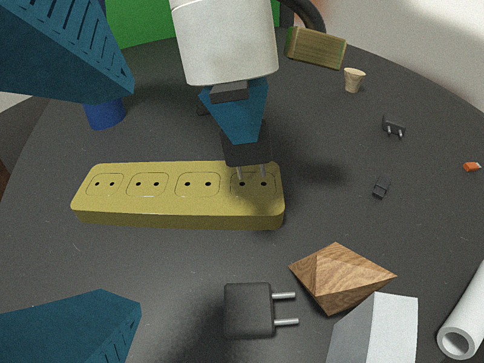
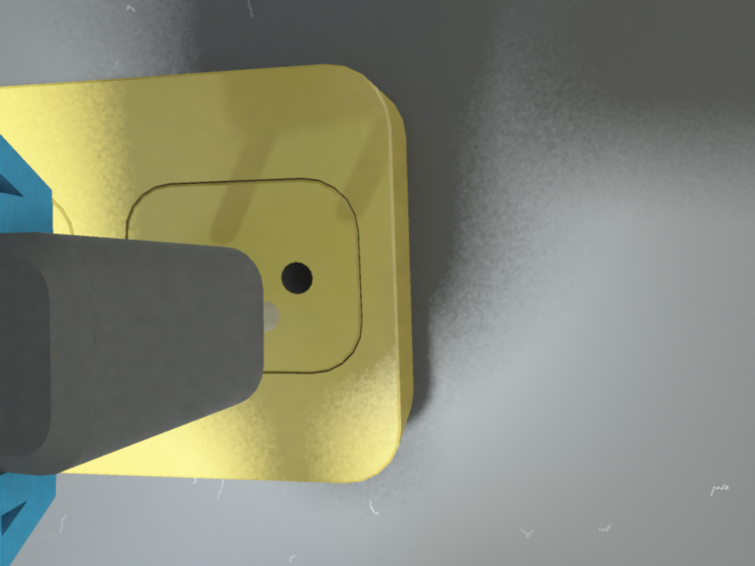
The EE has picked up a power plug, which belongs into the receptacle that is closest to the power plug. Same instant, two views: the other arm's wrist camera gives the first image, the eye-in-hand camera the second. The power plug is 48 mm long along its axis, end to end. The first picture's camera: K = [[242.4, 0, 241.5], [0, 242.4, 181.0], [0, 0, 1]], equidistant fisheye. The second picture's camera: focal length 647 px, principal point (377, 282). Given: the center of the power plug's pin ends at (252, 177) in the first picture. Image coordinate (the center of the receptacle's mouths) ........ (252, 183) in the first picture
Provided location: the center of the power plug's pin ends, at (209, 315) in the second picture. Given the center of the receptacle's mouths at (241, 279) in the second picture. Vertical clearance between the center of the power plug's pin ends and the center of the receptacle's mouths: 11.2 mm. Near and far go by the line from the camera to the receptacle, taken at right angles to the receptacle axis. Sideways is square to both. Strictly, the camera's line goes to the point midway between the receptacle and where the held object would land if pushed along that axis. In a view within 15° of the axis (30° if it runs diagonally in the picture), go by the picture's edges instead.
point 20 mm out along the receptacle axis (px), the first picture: (253, 166)
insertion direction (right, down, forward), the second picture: [0.16, -0.15, 0.98]
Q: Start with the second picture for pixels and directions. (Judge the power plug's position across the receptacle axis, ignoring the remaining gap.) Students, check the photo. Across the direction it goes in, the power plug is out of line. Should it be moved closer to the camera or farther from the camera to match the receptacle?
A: Closer
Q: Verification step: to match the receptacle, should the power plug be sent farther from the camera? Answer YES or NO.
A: NO
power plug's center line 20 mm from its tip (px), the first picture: (248, 157)
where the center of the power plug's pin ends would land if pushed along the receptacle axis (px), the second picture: (237, 302)
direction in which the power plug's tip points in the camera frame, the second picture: [0.29, -0.01, 0.96]
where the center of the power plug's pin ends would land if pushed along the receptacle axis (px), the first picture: (251, 186)
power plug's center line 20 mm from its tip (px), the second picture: (119, 325)
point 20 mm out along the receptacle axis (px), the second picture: (187, 299)
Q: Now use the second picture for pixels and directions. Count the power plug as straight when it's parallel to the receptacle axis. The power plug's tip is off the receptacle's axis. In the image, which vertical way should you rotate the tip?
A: Up
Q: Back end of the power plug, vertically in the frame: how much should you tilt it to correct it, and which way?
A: 10°, down
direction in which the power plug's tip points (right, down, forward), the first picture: [0.15, 0.80, 0.58]
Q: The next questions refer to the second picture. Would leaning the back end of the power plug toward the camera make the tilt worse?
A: No
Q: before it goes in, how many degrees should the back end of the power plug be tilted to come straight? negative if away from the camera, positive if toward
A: +5°
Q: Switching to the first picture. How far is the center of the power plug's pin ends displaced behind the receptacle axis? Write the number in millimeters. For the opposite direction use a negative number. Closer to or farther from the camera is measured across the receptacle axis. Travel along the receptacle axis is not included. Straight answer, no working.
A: -3.9
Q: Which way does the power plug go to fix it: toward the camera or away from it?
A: Away from the camera, 3.9 mm.
